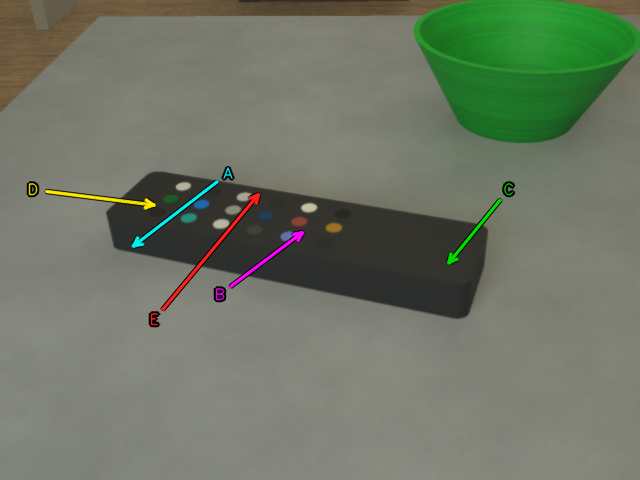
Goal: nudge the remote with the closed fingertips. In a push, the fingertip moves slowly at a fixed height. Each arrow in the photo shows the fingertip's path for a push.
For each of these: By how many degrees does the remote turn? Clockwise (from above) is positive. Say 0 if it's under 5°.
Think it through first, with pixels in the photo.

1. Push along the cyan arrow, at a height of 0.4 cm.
Center of mass: (291, 237)
Path: (216, 181) to (133, 245)
Looking along the push, its line passes 6.4 cm right of the center of mass.
Pushing on the right turns it counterclockwise.
Answer: -31
